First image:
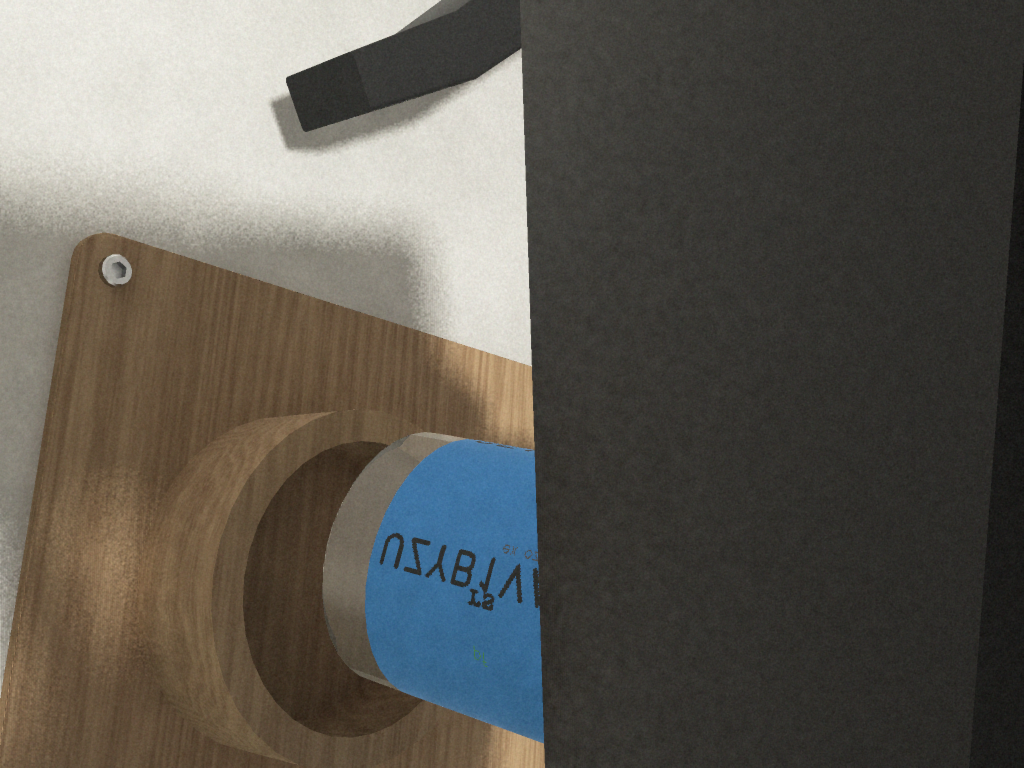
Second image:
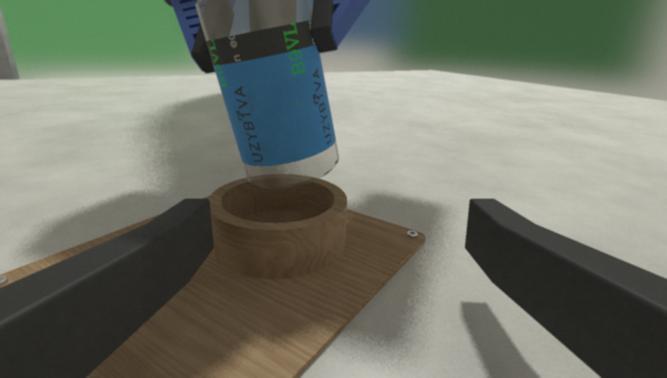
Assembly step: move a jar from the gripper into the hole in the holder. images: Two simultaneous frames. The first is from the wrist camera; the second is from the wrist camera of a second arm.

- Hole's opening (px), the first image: [366, 586]
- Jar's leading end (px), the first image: [402, 553]
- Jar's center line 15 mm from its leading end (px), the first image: [487, 575]
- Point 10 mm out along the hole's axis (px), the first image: [412, 589]
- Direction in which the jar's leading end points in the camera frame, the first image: [-0.82, -0.11, 0.57]
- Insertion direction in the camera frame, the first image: [-0.75, 0.08, 0.66]
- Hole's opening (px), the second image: [278, 197]
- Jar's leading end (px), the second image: [294, 170]
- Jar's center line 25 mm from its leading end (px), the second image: [278, 105]
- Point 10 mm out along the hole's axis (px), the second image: [278, 173]
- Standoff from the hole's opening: 11 mm
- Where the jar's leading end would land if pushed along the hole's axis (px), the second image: [294, 197]
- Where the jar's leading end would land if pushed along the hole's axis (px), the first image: [351, 551]
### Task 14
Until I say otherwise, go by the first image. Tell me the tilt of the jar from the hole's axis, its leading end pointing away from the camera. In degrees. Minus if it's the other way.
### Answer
-9
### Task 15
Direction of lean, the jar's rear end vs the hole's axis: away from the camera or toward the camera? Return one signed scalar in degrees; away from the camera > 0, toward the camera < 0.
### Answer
9
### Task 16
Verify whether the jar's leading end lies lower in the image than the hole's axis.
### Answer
No
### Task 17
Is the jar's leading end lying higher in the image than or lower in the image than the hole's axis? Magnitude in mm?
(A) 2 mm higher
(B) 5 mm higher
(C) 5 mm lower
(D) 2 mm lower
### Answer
B
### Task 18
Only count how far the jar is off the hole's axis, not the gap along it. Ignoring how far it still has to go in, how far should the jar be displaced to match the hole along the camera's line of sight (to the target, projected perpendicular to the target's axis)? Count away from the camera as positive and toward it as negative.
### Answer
+3 mm
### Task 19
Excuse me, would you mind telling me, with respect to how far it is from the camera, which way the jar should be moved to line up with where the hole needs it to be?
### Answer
Farther from the camera
